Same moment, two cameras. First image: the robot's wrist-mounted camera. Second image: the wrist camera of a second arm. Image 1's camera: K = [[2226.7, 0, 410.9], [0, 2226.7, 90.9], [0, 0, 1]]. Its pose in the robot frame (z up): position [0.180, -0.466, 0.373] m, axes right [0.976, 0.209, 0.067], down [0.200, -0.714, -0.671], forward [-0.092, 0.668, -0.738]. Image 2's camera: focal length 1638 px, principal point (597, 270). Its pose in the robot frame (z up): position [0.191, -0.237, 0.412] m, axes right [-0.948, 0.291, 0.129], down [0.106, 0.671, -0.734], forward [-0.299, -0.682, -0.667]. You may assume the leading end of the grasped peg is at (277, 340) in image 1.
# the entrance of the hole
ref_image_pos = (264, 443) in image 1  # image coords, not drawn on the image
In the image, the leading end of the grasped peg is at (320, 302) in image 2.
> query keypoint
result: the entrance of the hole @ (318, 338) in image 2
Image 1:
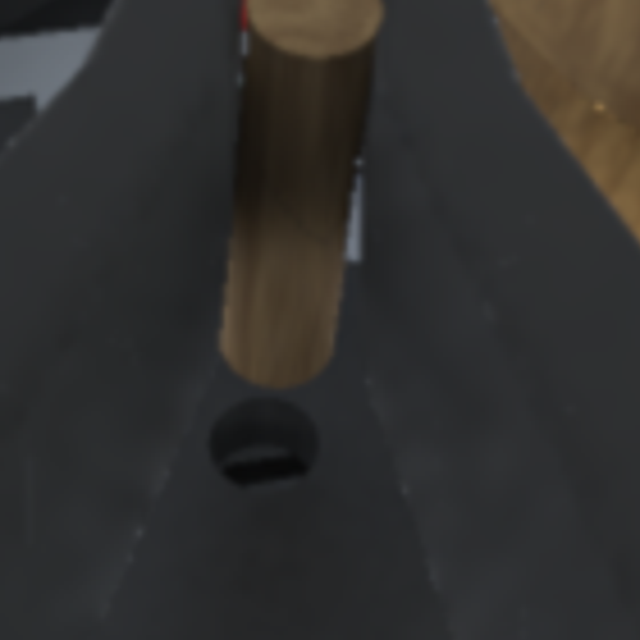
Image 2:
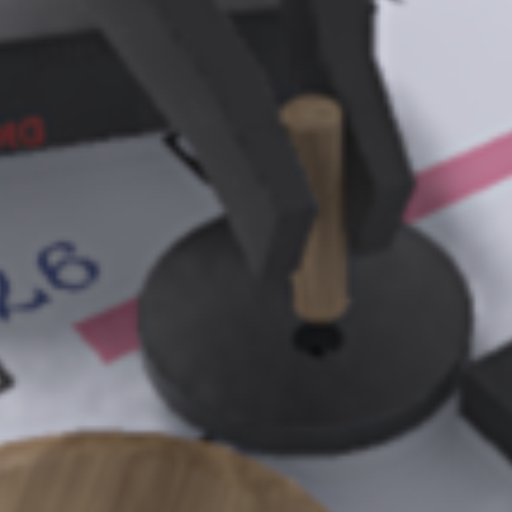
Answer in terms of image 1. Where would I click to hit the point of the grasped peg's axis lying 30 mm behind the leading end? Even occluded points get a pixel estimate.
(314, 6)
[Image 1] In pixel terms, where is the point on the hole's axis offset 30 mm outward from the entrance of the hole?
(275, 127)
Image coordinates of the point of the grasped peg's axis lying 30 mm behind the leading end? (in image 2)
(311, 114)
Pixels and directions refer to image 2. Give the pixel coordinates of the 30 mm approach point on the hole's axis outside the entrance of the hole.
(321, 162)
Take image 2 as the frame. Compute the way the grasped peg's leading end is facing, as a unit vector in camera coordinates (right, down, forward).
[-0.08, 0.74, 0.66]
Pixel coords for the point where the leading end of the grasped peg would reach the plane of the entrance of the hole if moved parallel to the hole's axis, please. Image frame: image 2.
(319, 348)
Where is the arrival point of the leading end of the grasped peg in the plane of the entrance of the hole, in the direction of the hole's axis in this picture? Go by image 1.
(273, 418)
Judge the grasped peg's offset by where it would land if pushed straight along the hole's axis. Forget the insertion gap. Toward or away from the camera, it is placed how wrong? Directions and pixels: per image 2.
Too much toward the camera
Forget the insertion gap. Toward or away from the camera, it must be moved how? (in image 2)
Away from the camera
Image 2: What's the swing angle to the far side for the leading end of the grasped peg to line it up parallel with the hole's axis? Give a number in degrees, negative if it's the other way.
1
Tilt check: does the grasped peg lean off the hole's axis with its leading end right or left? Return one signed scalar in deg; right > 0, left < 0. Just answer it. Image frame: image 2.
3
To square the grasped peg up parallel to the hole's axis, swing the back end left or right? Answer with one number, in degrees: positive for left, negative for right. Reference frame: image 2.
-3
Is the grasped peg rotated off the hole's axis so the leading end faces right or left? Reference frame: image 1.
left
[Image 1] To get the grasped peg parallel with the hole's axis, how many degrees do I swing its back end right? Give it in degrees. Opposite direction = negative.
-2
